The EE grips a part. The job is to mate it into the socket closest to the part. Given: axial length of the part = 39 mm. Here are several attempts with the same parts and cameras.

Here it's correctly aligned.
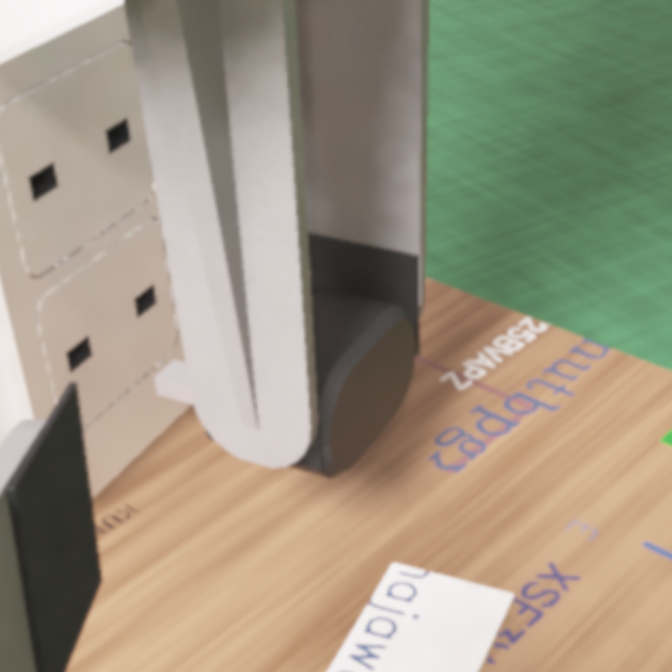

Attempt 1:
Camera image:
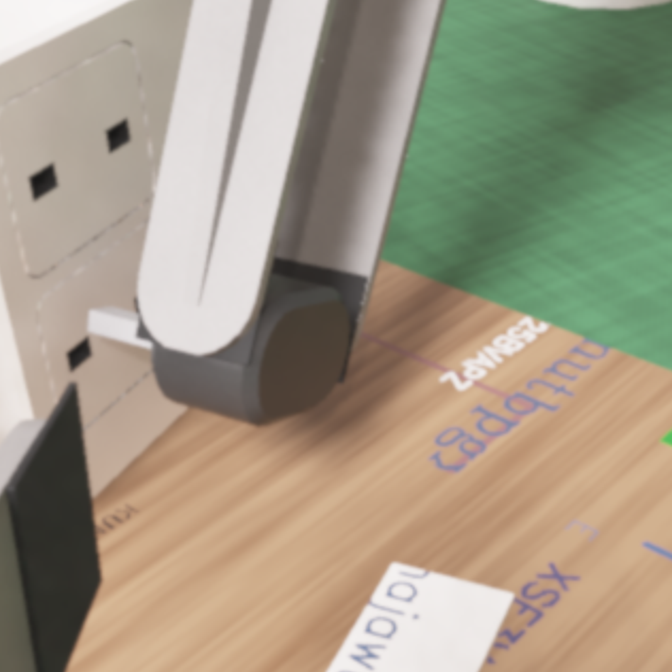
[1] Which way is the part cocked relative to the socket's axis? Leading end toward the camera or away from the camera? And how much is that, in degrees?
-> 1 deg toward
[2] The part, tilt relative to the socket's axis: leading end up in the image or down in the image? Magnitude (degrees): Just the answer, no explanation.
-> 1 deg up
